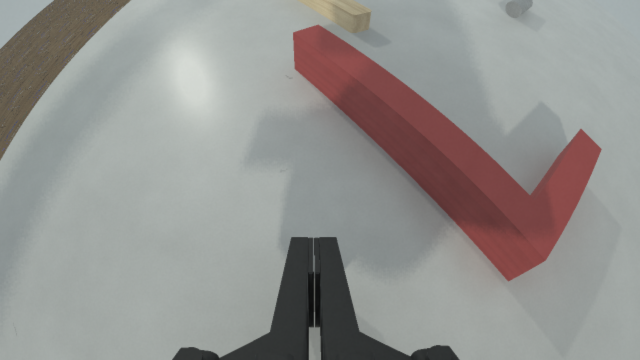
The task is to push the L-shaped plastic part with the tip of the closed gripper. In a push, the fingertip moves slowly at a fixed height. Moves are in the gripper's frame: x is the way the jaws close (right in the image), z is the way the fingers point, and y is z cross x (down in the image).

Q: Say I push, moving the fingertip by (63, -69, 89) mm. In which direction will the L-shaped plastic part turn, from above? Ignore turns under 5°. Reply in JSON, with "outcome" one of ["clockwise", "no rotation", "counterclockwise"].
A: {"outcome": "clockwise"}

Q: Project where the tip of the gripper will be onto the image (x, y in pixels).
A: (423, 64)

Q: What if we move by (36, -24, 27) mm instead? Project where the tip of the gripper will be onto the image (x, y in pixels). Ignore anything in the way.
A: (407, 168)

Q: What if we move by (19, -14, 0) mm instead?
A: (376, 225)

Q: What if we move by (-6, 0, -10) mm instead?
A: (294, 284)

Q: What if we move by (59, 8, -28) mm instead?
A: (507, 323)
